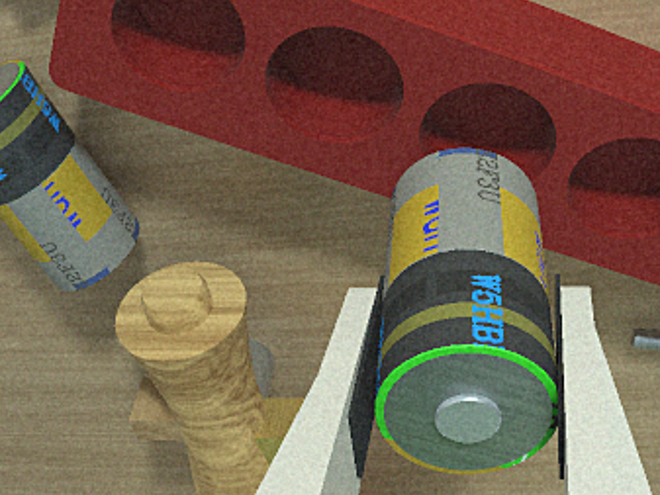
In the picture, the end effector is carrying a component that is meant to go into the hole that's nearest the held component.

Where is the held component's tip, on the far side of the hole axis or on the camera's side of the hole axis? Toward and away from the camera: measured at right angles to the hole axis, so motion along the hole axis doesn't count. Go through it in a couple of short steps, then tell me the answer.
Tip at [463, 209], hole at [487, 139]
Gap along the axis ≈ 23.4 mm
Pushed straight in, it lands at [470, 130]
Its miss has a component of 8.0 px towards the camera
Scale that way ≈ 4.12 px/mm
Offset = 8.0 / 4.12 = 1.9 mm
=> Camera's side

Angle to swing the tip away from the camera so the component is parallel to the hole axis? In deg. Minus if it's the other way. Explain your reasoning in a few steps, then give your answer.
Tip at [463, 209]
50 mm back along its center line: [468, 415]
If it were straight, that would be at [447, 439]
The difference has a component of 23.3 px towards the camera
At about 4.26 px/mm, that's 23.3 / 4.26 = 5.5 mm
Its tail end leans asin(5.5 / 50) = 6° that way, so its tip points away from the camera
=> -6

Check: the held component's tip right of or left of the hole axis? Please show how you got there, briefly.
Tip at [463, 209], hole at [487, 139]
Gap along the axis ≈ 23.4 mm
Pushed straight in, it lands at [470, 130]
Its miss has a component of 18.3 px left
Scale that way ≈ 5.16 px/mm
Offset = 18.3 / 5.16 = 3.5 mm
=> Left

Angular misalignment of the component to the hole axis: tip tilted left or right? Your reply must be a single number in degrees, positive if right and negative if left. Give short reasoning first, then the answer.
Tip at [463, 209]
50 mm back along its center line: [468, 415]
If it were straight, that would be at [447, 439]
The difference has a component of 19.5 px right
At about 7.13 px/mm, that's 19.5 / 7.13 = 2.7 mm
Its tail end leans asin(2.7 / 50) = 3° that way, so its tip points left
=> -3

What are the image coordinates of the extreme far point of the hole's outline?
[483, 192]

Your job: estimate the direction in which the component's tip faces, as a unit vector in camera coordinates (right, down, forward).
[-0.06, -0.57, 0.82]

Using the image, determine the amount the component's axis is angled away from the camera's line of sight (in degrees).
35
